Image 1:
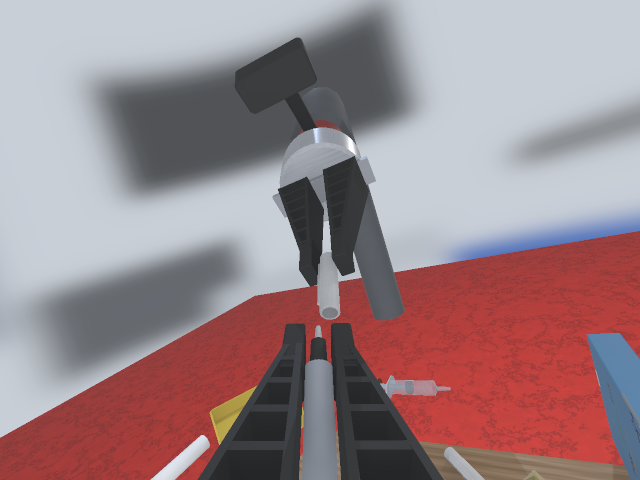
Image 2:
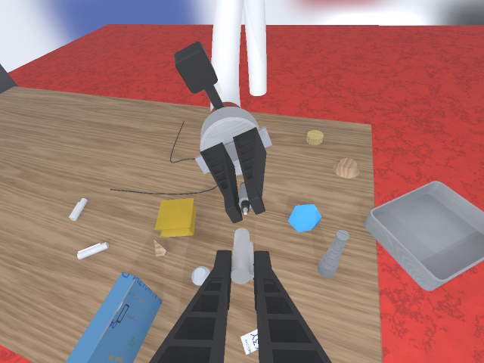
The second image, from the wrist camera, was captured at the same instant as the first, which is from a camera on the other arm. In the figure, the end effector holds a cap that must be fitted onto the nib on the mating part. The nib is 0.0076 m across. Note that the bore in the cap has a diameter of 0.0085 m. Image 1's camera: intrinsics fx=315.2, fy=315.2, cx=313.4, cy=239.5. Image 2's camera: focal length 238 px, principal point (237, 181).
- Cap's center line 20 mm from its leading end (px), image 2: (241, 250)
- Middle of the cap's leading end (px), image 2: (242, 234)
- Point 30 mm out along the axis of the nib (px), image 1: (317, 281)
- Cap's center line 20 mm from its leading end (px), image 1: (329, 286)
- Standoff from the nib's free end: 0.0149 m
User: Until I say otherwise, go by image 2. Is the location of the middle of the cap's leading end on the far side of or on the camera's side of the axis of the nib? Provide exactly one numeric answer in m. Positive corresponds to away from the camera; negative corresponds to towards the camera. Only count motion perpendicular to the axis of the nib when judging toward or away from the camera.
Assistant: 0.0098
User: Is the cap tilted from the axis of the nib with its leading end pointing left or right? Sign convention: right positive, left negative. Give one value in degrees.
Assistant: 0
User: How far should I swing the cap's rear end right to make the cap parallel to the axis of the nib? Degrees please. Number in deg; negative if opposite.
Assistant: 0
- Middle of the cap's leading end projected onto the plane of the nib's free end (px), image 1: (331, 337)
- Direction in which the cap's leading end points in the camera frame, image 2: [0.04, -0.31, 0.95]
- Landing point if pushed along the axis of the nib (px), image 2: (242, 225)
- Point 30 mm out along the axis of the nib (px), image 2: (245, 232)
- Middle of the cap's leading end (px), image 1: (330, 313)
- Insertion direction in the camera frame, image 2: [0.03, -0.28, 0.96]
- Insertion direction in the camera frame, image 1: [0.00, 0.61, -0.80]
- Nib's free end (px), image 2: (245, 213)
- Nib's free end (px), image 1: (318, 327)
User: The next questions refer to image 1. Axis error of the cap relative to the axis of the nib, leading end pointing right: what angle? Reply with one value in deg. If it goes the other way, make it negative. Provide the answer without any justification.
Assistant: -1
